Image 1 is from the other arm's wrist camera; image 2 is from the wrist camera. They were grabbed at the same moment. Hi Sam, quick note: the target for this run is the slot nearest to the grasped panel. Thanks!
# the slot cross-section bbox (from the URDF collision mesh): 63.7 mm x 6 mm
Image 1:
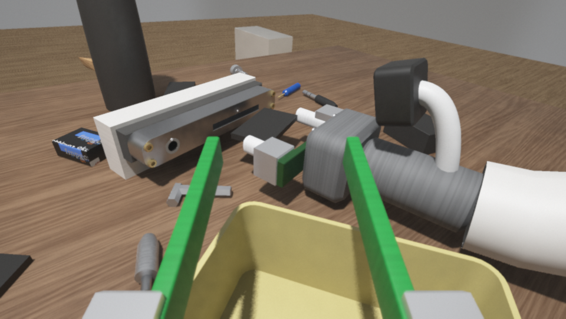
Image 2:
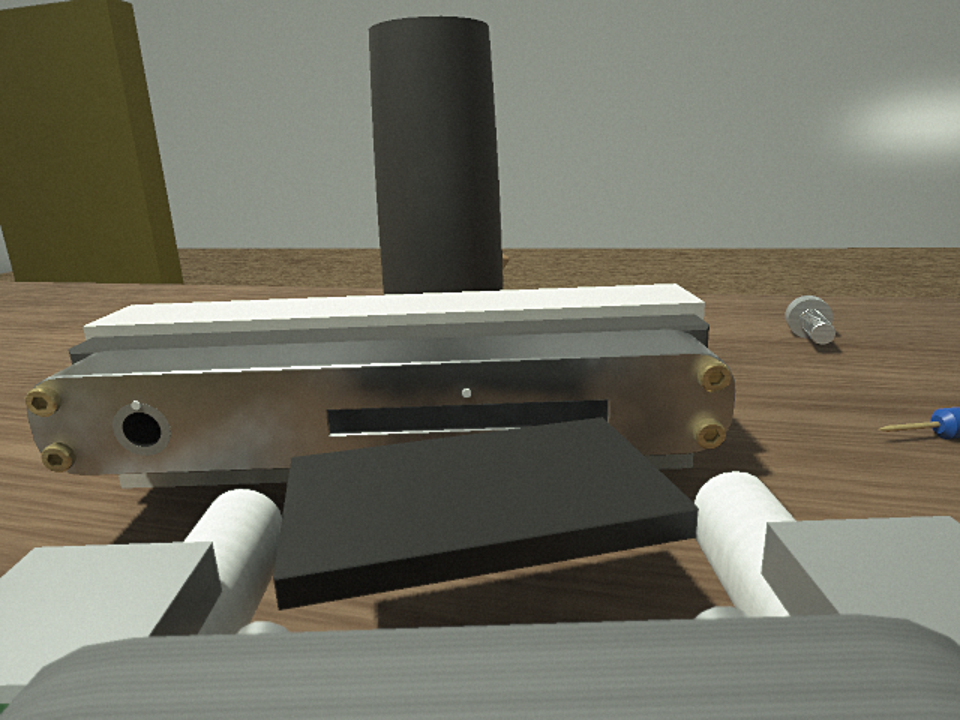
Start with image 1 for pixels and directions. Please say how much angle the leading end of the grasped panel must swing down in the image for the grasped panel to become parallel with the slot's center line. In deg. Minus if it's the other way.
-7.1
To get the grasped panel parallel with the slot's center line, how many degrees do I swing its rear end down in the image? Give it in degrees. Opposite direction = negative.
7.1
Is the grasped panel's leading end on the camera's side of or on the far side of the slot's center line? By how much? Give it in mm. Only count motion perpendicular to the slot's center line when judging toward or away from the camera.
Camera's side, 2 mm
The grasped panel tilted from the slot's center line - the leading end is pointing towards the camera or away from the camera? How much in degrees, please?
Towards, 10.0°
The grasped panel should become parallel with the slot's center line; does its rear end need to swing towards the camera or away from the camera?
Towards
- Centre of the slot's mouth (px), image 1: [237, 116]
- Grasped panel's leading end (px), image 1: [249, 121]
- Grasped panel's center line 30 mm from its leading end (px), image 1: [277, 128]
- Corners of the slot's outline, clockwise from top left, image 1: [212, 124], [258, 104], [258, 109], [213, 130]
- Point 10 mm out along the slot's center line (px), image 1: [245, 119]
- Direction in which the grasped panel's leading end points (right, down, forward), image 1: [-0.91, -0.26, 0.31]
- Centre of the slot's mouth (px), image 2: [467, 417]
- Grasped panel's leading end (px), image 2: [455, 447]
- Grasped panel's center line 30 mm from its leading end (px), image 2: [490, 530]
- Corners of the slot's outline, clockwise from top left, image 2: [326, 410], [608, 400], [607, 424], [329, 434]
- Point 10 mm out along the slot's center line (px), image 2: [467, 437]
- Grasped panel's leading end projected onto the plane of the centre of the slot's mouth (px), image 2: [457, 414]
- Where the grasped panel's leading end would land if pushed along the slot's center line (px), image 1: [236, 116]
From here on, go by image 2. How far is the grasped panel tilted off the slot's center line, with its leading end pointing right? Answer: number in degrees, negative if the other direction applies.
-12.1
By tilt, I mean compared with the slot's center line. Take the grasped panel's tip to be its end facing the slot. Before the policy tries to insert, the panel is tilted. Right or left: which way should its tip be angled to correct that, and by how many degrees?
Right, 12.1 degrees
